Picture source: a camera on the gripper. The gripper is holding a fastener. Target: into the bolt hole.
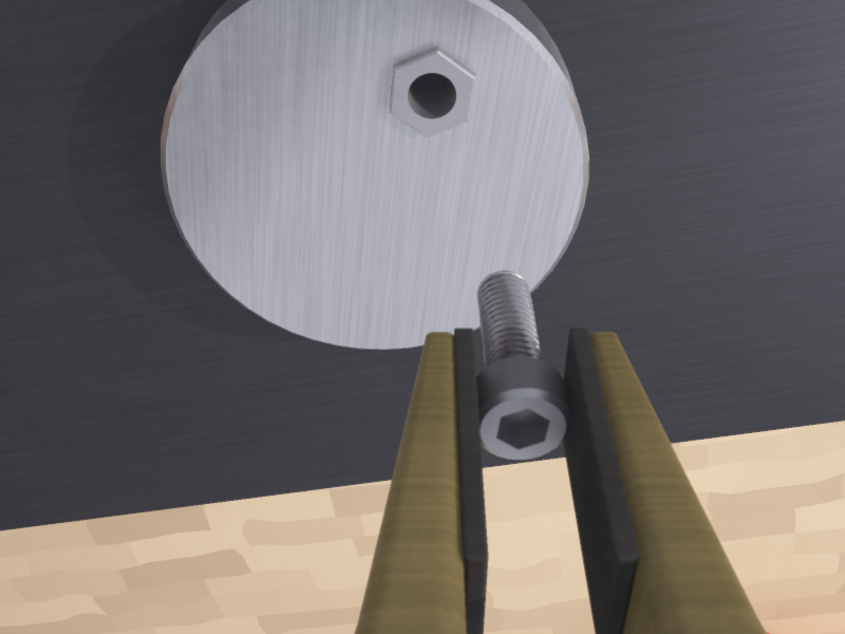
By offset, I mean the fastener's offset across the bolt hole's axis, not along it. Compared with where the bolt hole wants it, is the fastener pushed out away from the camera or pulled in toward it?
Pushed out

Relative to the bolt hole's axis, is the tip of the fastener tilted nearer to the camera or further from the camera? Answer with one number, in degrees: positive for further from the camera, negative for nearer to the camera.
0.0

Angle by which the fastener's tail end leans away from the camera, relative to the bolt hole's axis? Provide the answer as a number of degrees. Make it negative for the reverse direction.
0.0

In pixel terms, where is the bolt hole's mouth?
(432, 96)

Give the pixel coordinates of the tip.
(503, 290)

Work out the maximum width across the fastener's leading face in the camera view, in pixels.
51

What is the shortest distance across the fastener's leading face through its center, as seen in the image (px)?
41

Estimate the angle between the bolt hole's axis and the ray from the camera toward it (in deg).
24.0

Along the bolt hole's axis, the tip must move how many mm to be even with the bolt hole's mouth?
56.5 mm

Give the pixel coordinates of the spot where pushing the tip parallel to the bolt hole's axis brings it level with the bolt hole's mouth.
(482, 125)

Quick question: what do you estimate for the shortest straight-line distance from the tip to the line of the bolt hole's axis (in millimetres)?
11.9
